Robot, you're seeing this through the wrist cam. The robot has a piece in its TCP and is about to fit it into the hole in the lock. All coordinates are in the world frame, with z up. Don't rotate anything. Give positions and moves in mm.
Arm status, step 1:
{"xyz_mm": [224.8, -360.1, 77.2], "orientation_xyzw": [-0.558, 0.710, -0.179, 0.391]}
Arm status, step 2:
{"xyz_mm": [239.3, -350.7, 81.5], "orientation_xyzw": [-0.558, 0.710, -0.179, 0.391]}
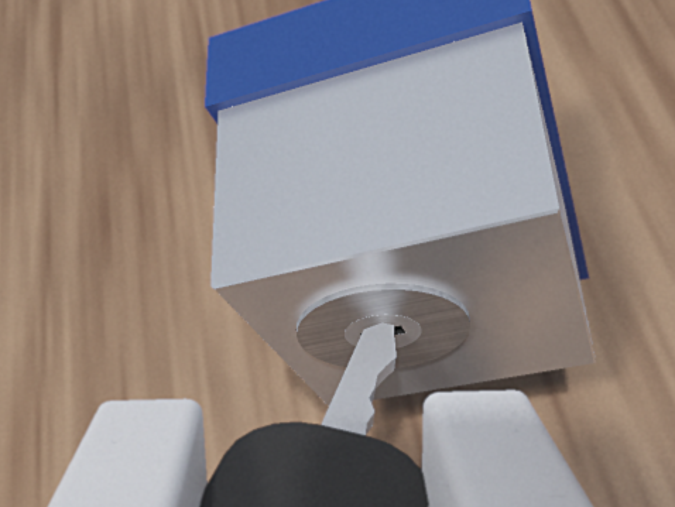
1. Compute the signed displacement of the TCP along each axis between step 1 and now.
[14.5, 9.4, 4.3]
